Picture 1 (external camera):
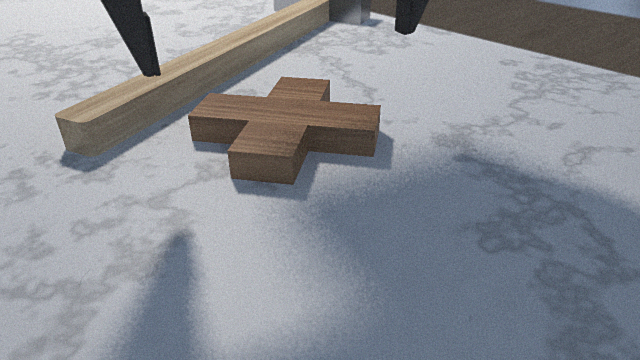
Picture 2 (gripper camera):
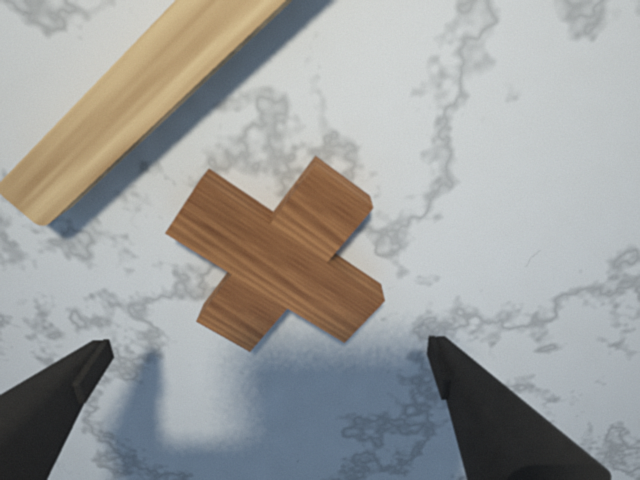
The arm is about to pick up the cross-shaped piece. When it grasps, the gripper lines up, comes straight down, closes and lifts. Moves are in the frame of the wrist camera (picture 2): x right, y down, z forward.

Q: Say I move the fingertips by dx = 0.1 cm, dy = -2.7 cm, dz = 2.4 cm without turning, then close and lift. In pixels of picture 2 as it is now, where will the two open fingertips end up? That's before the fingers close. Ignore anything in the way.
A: (145, 260) and (414, 256)

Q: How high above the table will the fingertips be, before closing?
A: 1.0 cm

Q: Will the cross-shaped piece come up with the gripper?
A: Yes.
